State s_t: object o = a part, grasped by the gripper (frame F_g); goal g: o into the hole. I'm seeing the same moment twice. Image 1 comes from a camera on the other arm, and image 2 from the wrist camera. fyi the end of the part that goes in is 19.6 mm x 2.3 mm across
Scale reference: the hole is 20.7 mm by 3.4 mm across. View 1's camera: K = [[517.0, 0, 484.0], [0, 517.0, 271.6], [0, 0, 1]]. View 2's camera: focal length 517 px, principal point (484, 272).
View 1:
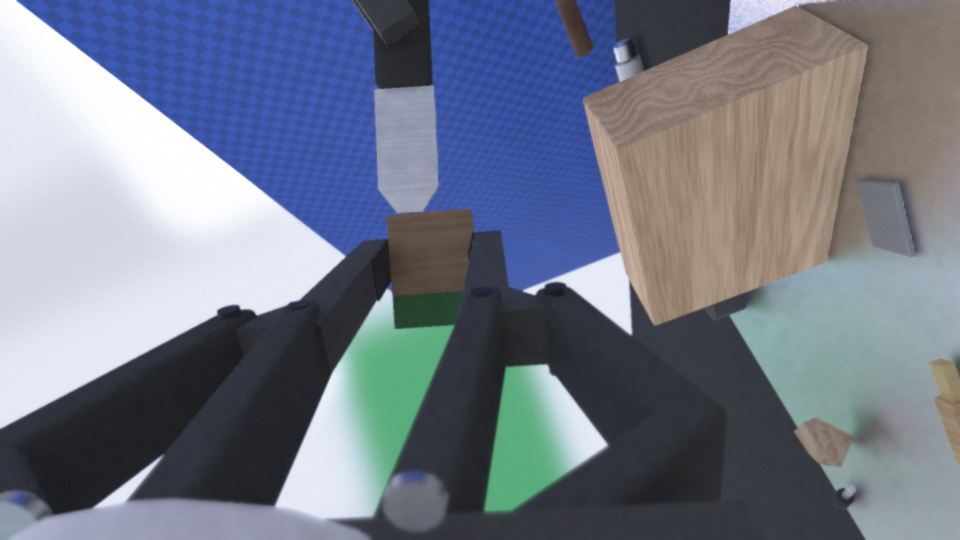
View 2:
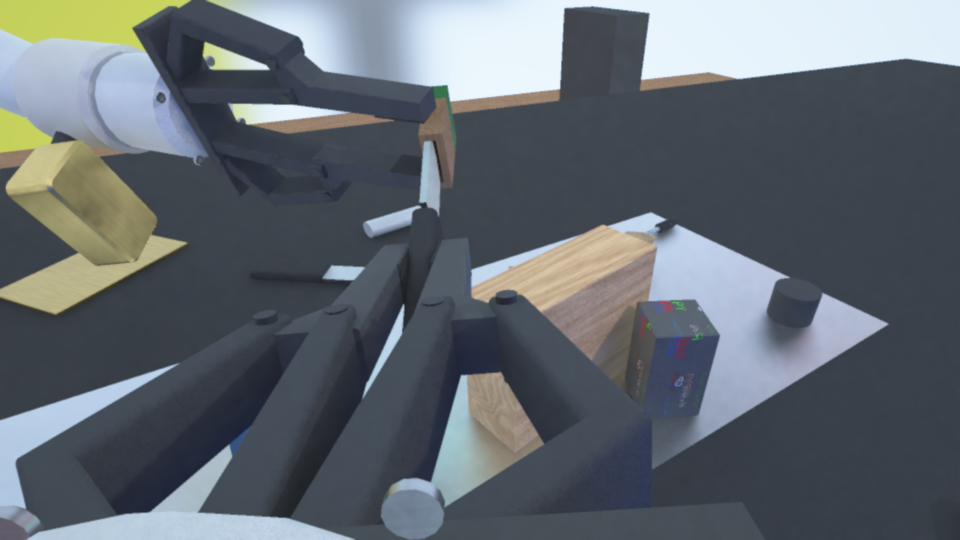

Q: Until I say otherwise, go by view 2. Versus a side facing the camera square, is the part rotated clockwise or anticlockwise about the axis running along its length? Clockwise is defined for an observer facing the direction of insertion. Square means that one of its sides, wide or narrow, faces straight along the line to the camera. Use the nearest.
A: Anticlockwise
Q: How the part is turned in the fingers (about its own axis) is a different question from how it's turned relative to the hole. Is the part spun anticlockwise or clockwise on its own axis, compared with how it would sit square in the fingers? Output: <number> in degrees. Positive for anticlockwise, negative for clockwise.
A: 2
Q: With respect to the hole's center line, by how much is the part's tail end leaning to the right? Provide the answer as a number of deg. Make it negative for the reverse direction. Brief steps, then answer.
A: Leading end at (433, 150)
50 mm back along its center line: (428, 242)
If it were straight, that would be at (421, 241)
The difference has a component of 6.9 px to the right
At about 3.08 px/mm, that's 6.9 / 3.08 = 2.2 mm
Its tail end leans asin(2.2 / 50) = 3° that way, so its leading end points to the left
So: 3
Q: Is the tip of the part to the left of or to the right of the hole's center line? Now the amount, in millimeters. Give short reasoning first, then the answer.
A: Leading end at (433, 150), hole at (436, 162)
Gap along the axis ≈ 0.9 mm
Pushed straight in, it lands at (433, 148)
Its miss has a component of 4.5 px to the left
Scale that way ≈ 2.54 px/mm
Offset = 4.5 / 2.54 = 1.8 mm
So: 1.8 mm left
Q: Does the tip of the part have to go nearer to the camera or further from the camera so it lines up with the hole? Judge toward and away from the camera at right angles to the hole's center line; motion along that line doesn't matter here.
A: Further
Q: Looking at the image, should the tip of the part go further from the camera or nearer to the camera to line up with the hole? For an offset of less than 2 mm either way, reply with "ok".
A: Further
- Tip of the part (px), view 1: (410, 212)
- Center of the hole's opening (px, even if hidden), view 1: (430, 213)
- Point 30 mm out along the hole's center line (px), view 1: (424, 121)
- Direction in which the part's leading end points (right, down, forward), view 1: [0.05, 1.00, -0.05]
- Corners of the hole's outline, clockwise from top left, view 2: (427, 141), (435, 140), (444, 182), (436, 183)
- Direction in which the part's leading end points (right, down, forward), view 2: [-0.03, -0.76, 0.65]
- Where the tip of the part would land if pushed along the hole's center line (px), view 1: (410, 215)
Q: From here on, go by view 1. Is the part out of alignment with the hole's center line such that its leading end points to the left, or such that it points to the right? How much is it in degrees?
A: 1 deg left
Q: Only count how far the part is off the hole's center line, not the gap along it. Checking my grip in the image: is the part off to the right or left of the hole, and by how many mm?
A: Left, 6.6 mm
